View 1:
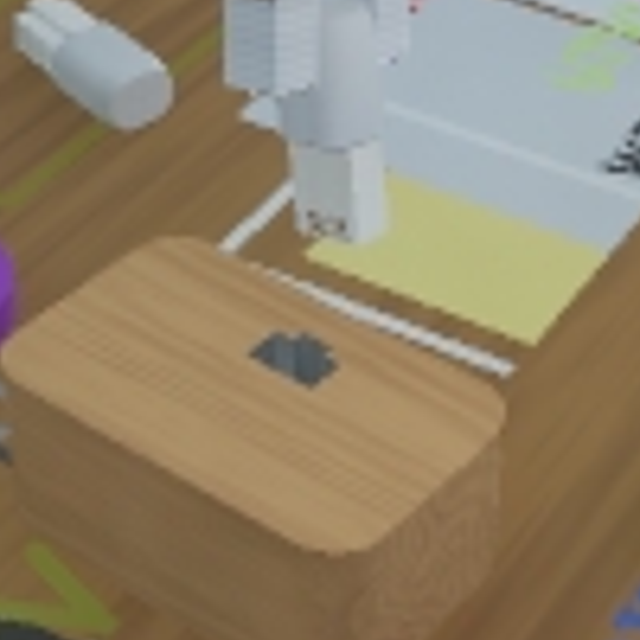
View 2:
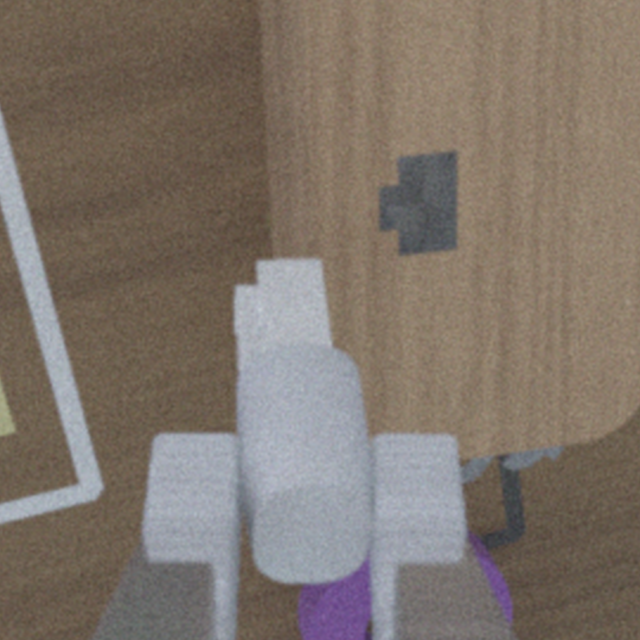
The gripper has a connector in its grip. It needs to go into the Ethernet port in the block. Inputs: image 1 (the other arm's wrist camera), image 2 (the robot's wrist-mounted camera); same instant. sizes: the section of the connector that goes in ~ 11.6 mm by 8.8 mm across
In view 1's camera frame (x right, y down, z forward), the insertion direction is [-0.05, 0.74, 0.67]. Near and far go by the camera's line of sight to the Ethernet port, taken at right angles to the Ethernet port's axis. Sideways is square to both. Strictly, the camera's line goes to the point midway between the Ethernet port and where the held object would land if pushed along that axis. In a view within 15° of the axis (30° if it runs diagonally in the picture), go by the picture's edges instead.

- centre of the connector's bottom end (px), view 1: (343, 232)
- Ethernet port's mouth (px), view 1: (293, 359)
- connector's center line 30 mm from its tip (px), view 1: (321, 30)
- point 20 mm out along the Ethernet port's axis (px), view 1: (294, 246)
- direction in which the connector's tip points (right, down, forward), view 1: [0.08, 0.88, 0.47]
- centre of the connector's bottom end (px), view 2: (287, 301)
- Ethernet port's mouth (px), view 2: (428, 204)
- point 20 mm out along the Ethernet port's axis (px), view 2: (480, 274)
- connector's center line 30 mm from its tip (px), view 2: (308, 508)
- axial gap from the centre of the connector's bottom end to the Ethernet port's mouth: 9.3 mm
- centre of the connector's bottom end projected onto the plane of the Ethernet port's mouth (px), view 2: (271, 267)
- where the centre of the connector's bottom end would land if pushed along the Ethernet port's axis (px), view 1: (342, 283)

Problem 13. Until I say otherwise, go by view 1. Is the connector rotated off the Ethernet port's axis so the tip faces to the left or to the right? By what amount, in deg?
right, 7°

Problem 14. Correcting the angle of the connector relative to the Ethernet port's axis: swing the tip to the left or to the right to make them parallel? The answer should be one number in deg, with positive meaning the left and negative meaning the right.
7

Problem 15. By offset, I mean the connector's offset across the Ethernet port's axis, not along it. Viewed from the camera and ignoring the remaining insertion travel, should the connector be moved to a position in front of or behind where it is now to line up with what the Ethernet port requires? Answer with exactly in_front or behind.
in_front

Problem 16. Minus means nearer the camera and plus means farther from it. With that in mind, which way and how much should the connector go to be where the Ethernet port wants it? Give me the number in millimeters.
-17.6 mm

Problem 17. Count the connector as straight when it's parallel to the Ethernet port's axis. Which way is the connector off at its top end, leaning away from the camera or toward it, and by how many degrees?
Away from the camera, 15°

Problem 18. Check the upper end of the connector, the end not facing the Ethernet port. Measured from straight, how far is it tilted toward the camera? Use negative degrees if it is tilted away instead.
-15°
